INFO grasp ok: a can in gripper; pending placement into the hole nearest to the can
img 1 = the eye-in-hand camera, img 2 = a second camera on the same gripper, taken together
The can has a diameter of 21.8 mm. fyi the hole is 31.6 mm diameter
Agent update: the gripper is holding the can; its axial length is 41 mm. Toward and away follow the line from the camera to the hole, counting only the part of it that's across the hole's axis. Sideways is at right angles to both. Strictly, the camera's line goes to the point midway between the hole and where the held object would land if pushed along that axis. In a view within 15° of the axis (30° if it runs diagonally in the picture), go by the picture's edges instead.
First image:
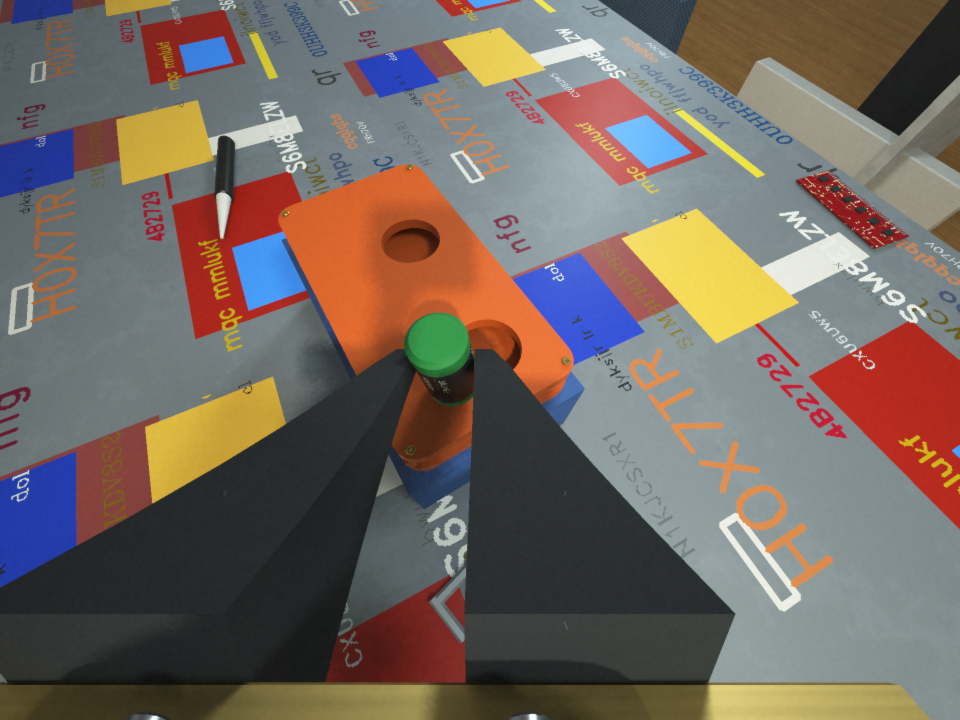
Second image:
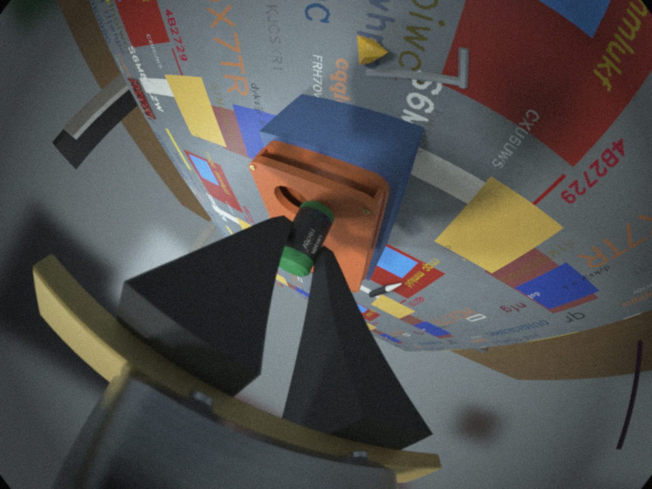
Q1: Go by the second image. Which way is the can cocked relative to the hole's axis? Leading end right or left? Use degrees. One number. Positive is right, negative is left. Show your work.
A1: Leading end at (319, 210)
30 mm back along its center line: (297, 252)
If it were straight, that would be at (292, 249)
The difference has a component of 5.6 px right
At about 1.78 px/mm, that's 5.6 / 1.78 = 3.1 mm
Its rear end leans asin(3.1 / 30) = 6° that way, so its leading end points left
Answer: -6

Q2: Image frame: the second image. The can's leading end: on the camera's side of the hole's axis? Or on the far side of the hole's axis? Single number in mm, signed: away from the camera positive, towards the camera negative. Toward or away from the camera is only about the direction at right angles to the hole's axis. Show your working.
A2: The second image: leading end at (319, 210), hole at (293, 202)
The first image: leading end at (454, 383), hole at (487, 348)
Let g be the gap along the axis, d the offset away from the second image's camera, and s the offset to the right in the second image
s ≈ 16.2 mm
In the second image it looks -5.5 mm out along the axis: 0.9 g + 0.43 d - 0.02 s = -5.5
In the first image it looks -15.7 mm out along the axis: 0.5 g + 0.86 d - 0.13 s = -15.7
Solving: g = 2.5 mm, d = -17.3 mm
Answer: -17.3
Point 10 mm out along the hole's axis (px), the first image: (487, 336)
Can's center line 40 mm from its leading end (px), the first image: (435, 338)
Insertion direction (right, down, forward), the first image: [0.00, 0.45, 0.89]
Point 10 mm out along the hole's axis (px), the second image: (285, 213)
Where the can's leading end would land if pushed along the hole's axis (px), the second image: (321, 206)
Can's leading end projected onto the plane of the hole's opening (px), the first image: (454, 386)
